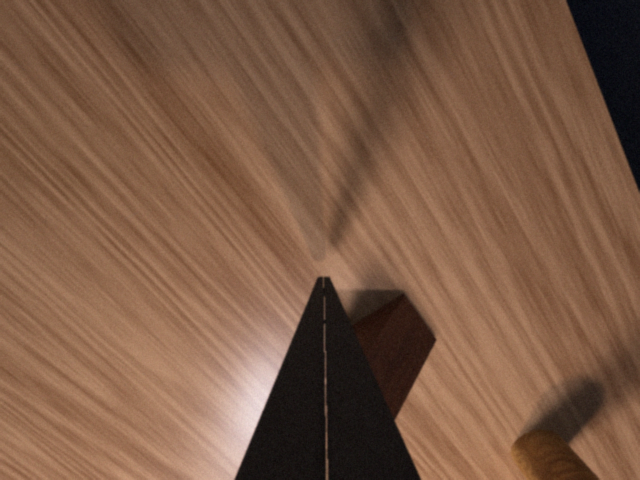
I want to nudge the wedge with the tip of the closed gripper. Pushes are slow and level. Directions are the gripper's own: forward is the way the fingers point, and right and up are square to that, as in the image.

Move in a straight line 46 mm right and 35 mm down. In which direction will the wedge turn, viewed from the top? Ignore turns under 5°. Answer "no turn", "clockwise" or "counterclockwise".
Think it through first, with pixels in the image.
The push goes from [323, 281] to [396, 330].
In the image, it goes mostly right.
The center of mass is at [382, 355].
The push's line passes above the center of mass.
Pushing right, above the center of mass, turns it clockwise.
Answer: clockwise

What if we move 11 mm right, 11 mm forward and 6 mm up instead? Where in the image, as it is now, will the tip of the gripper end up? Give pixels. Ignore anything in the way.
[340, 265]

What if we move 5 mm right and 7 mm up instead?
[331, 270]
